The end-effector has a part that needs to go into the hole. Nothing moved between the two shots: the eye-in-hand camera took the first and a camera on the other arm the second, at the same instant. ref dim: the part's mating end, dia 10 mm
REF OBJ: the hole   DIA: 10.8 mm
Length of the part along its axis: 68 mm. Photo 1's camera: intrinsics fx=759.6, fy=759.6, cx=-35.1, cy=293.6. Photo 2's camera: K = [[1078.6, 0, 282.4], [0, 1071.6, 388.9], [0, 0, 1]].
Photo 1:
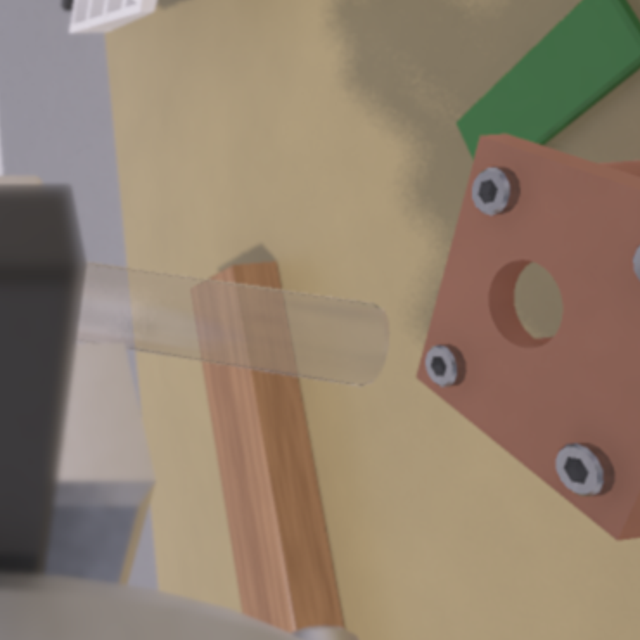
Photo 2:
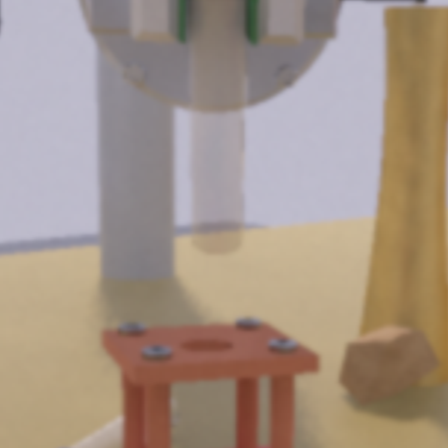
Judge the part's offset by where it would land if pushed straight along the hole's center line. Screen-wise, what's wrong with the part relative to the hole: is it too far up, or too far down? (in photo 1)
It's too far down on the screen.

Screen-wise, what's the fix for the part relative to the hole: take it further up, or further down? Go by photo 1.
Take it further up on the screen.

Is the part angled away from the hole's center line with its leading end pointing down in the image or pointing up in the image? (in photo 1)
down

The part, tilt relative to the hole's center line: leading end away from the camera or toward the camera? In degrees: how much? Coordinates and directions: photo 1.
14 degrees toward

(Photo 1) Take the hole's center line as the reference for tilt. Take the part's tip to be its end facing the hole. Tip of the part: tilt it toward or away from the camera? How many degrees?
Away, 14°
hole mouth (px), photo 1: (523, 304)
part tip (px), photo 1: (373, 345)
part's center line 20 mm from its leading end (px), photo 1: (200, 319)
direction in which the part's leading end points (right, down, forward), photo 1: [0.98, 0.15, -0.16]
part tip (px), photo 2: (217, 244)
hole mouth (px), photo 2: (206, 345)
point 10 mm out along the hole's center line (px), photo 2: (206, 296)
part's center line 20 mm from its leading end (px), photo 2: (217, 148)
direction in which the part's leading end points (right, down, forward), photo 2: [-0.04, 0.81, 0.58]
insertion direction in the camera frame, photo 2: [-0.02, 0.96, 0.26]
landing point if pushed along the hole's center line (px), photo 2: (216, 342)
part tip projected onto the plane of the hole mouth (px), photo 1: (529, 330)

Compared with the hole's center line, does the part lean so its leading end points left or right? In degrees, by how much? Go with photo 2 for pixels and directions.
0 degrees
